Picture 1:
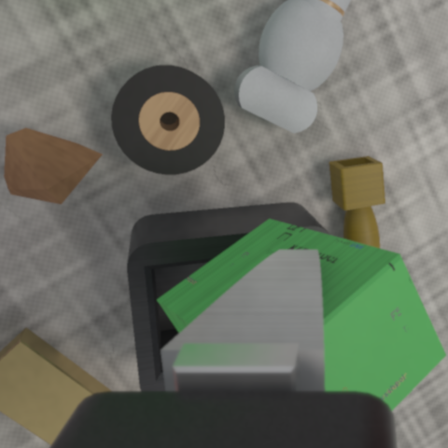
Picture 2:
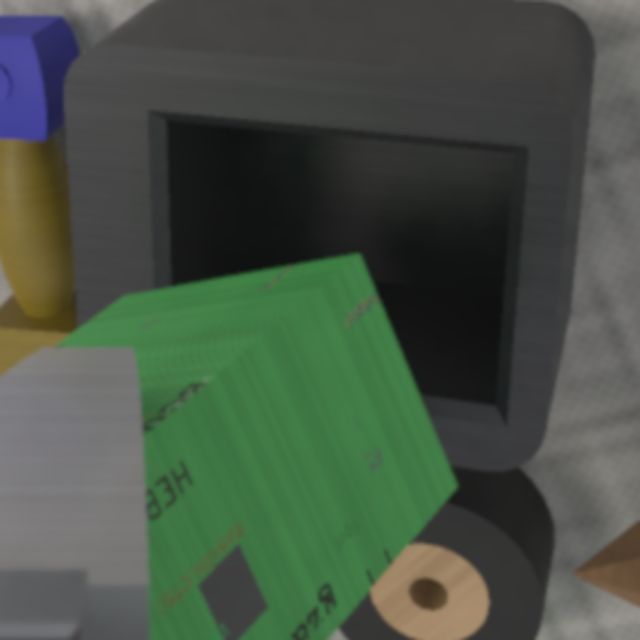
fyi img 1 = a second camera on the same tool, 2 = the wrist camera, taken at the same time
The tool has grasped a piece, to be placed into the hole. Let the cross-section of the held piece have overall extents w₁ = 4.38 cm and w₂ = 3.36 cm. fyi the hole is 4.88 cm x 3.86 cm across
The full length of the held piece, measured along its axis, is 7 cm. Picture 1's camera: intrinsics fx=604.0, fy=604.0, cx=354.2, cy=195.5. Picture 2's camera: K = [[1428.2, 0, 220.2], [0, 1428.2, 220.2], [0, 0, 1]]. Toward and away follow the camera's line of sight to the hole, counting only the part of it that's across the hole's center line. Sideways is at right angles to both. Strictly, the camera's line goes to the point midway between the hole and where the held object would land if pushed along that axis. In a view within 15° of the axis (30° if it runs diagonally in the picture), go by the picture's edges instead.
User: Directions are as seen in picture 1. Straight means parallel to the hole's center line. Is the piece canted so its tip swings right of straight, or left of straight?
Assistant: Left
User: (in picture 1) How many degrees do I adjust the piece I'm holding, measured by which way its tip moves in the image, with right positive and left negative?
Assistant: 18.6°
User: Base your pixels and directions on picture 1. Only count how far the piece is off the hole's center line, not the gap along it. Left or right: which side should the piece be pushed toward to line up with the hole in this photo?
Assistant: left
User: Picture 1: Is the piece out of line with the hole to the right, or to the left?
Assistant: right
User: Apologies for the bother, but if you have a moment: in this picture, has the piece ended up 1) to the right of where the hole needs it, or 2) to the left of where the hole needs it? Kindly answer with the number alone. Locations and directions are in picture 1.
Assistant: 1
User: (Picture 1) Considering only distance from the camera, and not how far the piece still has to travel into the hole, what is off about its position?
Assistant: It is too close to the camera
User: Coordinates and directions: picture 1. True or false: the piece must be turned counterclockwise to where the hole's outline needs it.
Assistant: False
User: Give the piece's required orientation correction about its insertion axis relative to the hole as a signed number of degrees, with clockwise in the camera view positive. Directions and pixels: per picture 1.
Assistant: 25.1°
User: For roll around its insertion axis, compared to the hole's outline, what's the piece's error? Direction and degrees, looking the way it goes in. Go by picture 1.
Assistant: Counterclockwise 25.1°
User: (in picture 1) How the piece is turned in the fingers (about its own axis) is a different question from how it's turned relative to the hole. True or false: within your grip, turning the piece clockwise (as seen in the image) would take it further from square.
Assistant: False
